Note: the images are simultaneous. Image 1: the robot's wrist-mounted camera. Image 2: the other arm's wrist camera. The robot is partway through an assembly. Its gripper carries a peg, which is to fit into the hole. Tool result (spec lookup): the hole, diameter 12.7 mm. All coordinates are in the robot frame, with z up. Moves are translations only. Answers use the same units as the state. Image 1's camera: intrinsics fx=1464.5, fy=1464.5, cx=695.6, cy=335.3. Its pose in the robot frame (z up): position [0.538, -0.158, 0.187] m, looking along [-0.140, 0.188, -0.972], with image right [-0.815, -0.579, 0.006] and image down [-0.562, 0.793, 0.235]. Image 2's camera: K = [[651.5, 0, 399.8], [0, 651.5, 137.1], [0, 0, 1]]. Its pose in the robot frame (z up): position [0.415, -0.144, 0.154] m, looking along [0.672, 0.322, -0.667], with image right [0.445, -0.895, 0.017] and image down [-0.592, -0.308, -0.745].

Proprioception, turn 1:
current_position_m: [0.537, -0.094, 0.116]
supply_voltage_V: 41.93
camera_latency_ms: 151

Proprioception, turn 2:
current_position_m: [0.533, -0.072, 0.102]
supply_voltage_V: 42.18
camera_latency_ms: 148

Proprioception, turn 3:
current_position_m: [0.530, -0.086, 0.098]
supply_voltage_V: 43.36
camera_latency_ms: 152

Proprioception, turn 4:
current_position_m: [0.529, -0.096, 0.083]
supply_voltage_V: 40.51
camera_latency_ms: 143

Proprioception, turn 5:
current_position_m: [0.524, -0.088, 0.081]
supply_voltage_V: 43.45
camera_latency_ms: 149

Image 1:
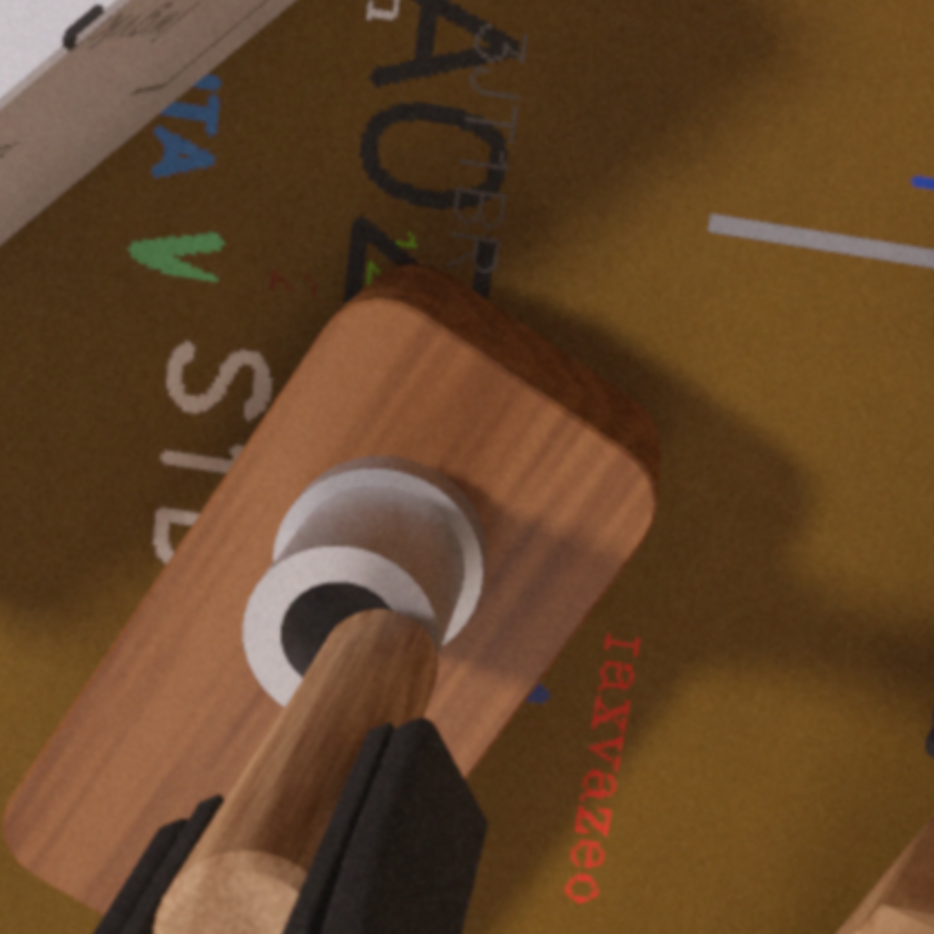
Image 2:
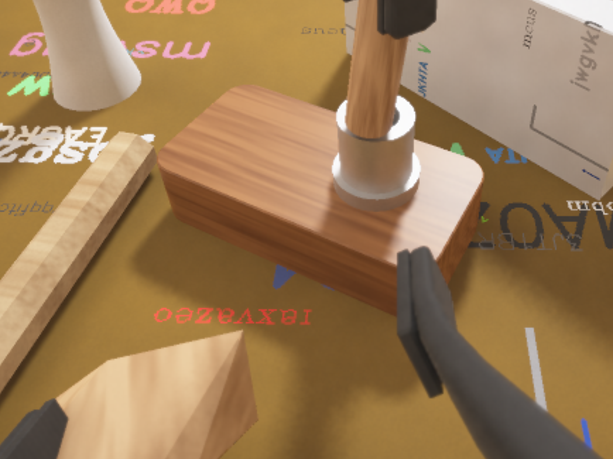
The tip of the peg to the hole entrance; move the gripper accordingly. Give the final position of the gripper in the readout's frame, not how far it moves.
[0.529, -0.088, 0.080]
